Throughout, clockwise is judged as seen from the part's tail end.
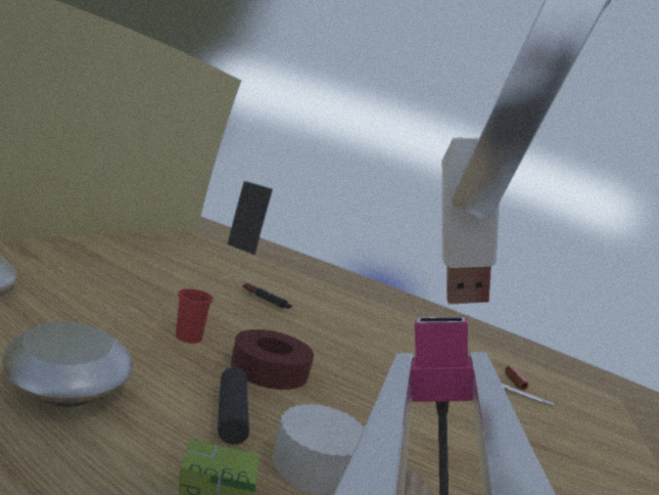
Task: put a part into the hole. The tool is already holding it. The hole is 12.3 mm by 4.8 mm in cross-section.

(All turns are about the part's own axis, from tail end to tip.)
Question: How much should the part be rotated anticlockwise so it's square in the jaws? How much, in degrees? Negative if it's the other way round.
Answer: -11
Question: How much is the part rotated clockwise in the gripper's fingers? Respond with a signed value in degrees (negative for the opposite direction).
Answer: -11
